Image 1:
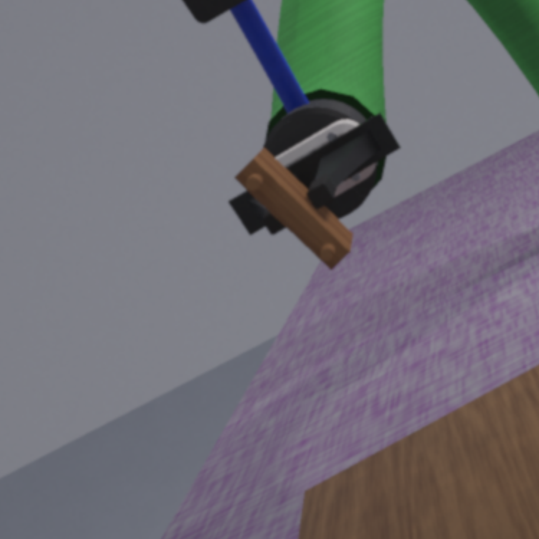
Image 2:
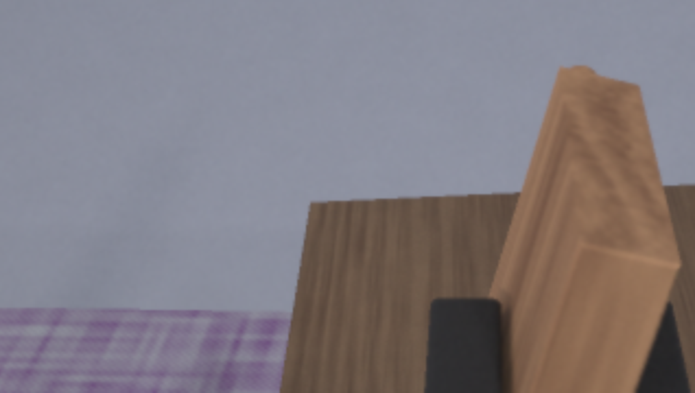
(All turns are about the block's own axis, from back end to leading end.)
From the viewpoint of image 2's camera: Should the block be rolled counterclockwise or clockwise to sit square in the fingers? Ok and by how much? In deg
counterclockwise, 14°
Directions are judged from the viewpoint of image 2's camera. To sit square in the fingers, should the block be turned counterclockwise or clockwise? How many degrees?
counterclockwise, 14°
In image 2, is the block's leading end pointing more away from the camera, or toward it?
away
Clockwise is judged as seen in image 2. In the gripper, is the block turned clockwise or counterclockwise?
clockwise
